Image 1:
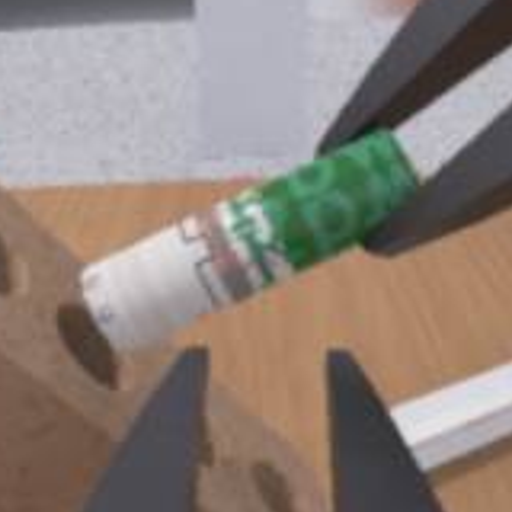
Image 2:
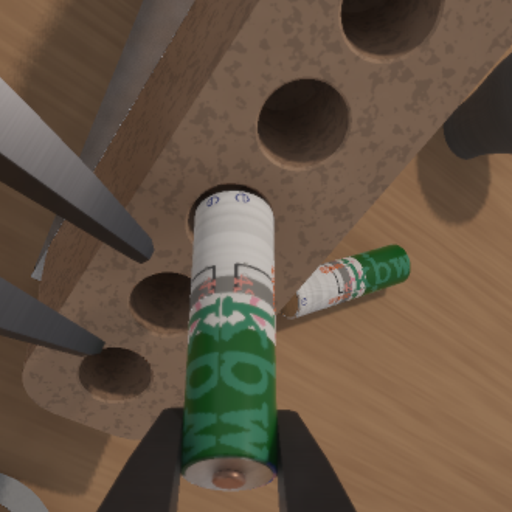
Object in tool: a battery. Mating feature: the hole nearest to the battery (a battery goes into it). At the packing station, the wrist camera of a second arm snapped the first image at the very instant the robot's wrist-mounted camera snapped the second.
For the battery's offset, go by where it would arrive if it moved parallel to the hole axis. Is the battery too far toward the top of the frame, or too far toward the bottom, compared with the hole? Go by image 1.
Too far toward the top

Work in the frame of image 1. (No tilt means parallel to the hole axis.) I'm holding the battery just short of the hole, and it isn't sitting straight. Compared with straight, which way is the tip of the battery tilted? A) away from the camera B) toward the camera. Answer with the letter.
B

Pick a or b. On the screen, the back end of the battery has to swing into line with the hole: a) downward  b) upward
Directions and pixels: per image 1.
b

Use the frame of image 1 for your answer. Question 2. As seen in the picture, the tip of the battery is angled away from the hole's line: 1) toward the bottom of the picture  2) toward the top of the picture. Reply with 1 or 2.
2

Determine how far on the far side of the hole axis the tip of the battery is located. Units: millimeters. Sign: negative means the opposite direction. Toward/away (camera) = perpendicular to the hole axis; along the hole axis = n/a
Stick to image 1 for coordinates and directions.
-4

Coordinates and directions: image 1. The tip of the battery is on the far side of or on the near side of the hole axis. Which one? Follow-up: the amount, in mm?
near side, 4 mm
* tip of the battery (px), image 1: (102, 313)
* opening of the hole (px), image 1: (95, 345)
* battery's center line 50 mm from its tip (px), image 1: (405, 171)
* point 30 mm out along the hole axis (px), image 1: (239, 226)
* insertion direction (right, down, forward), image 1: [-0.77, 0.60, 0.22]
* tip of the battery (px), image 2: (234, 217)
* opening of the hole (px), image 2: (230, 223)
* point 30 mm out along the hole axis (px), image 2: (244, 320)
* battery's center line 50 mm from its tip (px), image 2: (229, 475)
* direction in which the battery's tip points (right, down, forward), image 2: [0.01, -0.86, 0.52]
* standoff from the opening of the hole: 6 mm
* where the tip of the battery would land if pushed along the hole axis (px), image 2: (231, 200)
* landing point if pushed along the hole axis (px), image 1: (74, 338)
